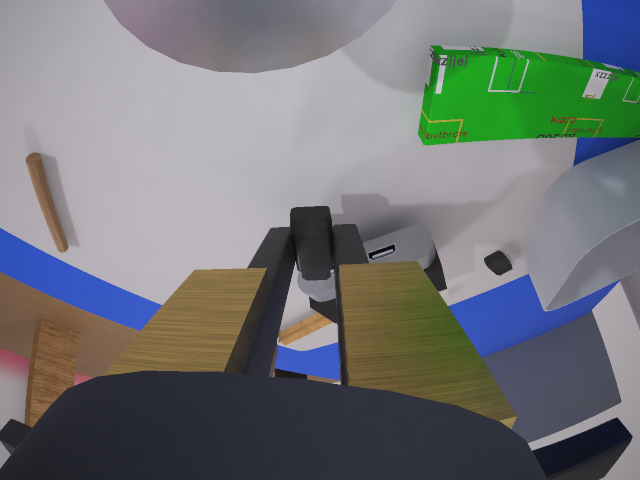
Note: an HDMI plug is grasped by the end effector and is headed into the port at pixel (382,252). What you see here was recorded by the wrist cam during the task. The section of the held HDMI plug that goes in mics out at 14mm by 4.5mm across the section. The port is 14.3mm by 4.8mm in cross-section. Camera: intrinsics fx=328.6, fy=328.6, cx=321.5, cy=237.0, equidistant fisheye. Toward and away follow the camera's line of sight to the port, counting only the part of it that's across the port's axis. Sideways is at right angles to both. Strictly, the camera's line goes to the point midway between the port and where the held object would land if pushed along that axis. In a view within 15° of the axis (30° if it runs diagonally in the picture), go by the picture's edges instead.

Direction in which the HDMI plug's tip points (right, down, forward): [0.05, 0.69, 0.72]
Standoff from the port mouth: 11.5 mm
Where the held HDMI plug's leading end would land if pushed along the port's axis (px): (326, 285)
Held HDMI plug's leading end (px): (316, 276)
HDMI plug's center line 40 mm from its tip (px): (310, 216)
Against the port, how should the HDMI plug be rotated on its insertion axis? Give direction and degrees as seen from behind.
Anticlockwise 4°
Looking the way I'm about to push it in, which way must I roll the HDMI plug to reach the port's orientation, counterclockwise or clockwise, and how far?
Counterclockwise, 4°.
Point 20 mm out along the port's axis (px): (370, 234)
